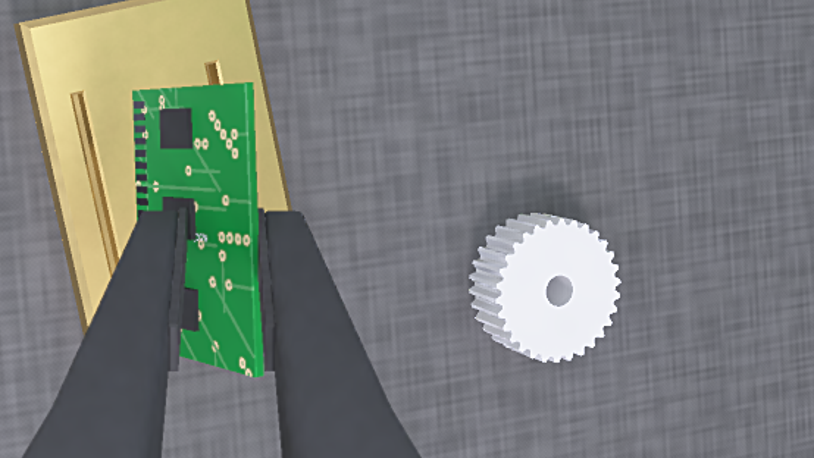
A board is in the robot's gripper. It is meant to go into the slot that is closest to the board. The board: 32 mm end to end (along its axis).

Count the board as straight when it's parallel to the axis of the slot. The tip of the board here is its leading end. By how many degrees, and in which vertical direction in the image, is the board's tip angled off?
3° down

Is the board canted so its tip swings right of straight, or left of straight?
Left

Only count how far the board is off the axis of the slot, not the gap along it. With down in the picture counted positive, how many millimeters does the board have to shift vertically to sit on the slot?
1.1 mm

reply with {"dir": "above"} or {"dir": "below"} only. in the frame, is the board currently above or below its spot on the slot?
{"dir": "above"}

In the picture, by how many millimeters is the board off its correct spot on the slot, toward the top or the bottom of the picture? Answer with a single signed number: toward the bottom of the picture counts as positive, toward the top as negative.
-1.1 mm

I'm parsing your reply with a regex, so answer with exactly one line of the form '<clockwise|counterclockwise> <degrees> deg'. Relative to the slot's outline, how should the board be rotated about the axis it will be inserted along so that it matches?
counterclockwise 12 deg
